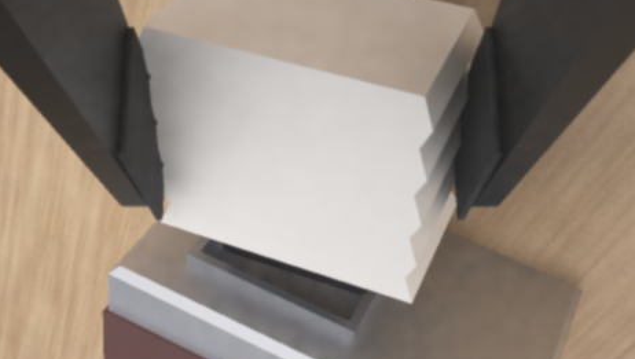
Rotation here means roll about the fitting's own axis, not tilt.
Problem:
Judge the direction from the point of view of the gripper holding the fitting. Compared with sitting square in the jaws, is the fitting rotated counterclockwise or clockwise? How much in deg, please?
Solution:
23 deg clockwise

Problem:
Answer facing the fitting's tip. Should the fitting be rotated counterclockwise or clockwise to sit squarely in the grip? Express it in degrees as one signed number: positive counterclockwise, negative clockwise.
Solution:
-23
